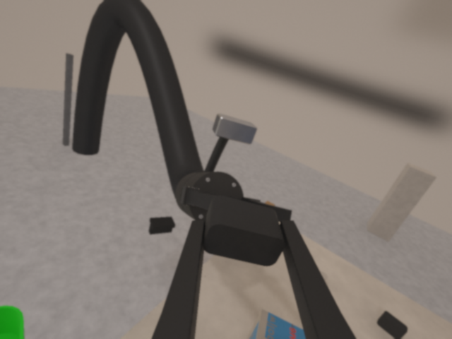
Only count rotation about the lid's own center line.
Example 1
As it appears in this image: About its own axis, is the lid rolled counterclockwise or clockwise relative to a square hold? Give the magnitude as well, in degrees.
17.6 degrees clockwise
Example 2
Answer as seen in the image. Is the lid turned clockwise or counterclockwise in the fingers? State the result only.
clockwise
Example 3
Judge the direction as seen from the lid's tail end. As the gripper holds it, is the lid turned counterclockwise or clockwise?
clockwise
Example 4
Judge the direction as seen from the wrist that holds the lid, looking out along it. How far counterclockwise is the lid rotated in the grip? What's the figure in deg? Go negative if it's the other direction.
-17.6
